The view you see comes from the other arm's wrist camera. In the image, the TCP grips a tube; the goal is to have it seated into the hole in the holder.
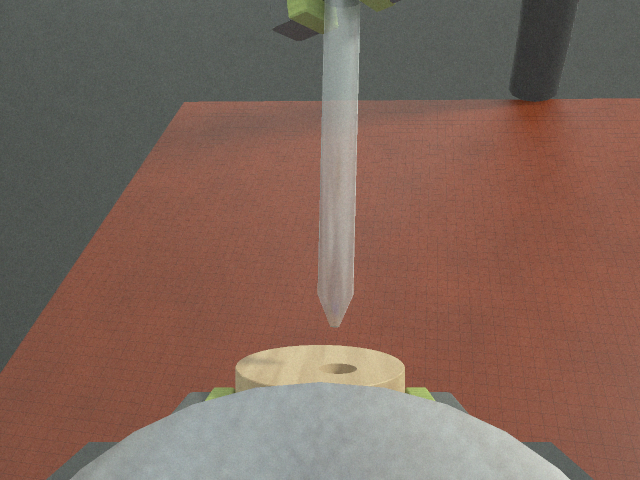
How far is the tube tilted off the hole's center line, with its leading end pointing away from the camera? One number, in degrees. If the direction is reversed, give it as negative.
0
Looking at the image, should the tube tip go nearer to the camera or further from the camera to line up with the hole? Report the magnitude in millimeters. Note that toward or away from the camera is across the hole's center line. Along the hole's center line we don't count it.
Nearer, 1.5 mm
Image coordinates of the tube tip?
(334, 326)
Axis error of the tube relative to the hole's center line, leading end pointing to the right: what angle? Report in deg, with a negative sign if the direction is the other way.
-1
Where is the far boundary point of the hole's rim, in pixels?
(337, 363)
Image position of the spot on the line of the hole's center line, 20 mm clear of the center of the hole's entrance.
(337, 299)
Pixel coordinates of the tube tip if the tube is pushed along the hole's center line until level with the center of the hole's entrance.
(334, 367)
